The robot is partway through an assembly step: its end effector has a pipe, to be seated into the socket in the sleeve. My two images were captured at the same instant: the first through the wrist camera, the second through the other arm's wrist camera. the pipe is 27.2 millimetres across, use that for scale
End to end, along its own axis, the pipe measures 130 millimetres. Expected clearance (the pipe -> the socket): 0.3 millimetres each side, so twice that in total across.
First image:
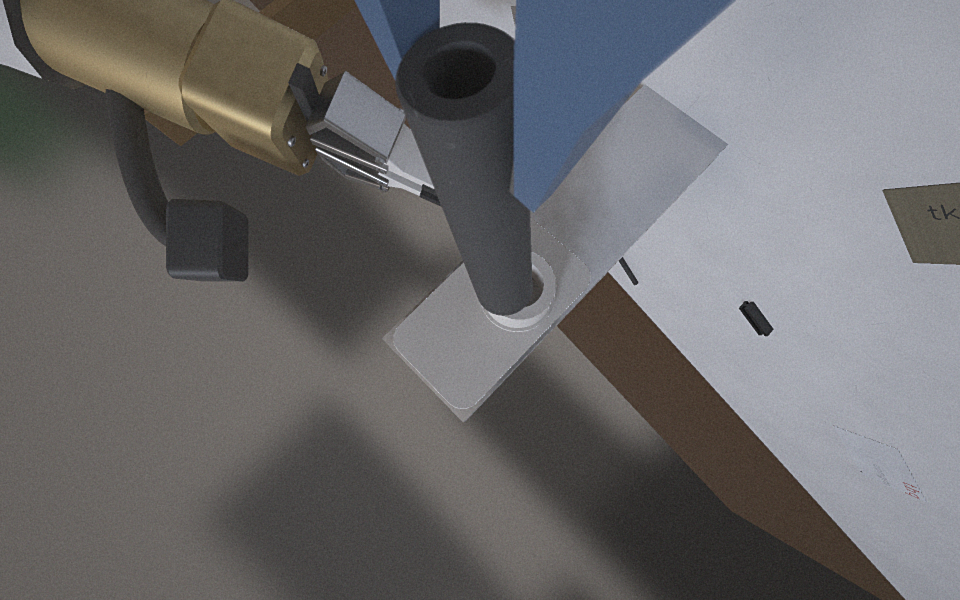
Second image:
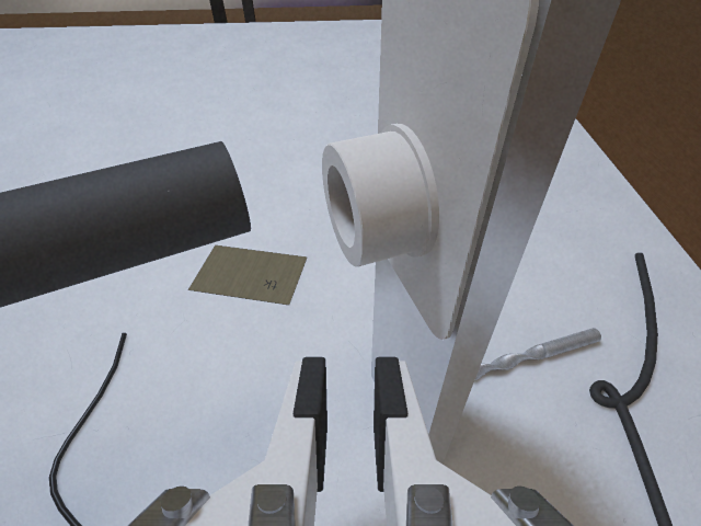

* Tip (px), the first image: [504, 288]
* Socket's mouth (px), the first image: [518, 283]
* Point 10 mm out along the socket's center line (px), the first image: [519, 278]
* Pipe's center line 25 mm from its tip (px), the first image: [500, 268]
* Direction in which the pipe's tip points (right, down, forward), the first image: [0.12, 0.32, 0.94]
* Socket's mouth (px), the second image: [340, 207]
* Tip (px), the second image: [235, 187]
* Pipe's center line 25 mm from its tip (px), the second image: [147, 211]
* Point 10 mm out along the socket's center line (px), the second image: [311, 213]
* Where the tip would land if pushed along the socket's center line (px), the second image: [336, 166]
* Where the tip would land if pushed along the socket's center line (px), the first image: [503, 304]
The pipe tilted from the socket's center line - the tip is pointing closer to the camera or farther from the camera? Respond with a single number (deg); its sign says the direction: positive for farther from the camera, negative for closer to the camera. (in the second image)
5
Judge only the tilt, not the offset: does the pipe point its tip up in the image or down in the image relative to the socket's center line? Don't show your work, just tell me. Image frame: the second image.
Up
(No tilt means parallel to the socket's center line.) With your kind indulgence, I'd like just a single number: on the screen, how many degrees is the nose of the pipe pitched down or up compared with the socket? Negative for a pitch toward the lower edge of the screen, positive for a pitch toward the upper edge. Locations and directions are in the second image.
+3°
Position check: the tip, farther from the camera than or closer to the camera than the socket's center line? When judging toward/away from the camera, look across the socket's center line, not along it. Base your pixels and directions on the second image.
Closer
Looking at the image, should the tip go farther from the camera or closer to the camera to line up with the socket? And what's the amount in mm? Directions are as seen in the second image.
7.2 mm farther
